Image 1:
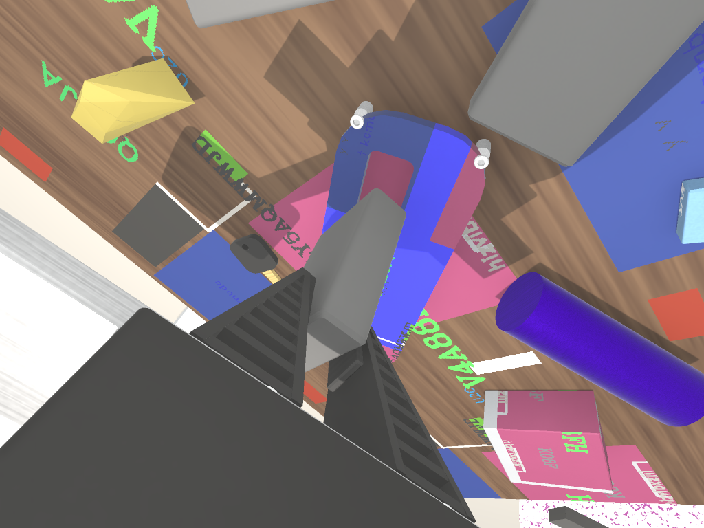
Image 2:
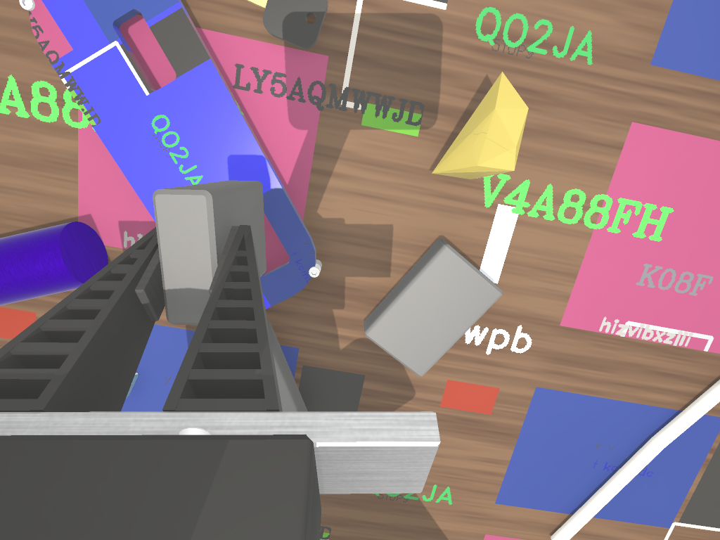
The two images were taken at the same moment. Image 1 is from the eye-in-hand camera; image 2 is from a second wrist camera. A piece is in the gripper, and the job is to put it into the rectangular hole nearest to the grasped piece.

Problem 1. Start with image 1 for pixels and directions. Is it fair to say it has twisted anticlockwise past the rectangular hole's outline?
No

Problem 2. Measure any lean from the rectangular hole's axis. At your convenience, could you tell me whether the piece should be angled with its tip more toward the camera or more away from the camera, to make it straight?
Away

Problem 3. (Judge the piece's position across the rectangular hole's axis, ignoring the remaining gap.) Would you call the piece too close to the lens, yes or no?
No

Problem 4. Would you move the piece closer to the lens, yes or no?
Yes

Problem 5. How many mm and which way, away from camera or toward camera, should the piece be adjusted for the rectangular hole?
3.7 mm toward the camera.

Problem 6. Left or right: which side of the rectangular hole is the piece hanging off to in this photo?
left
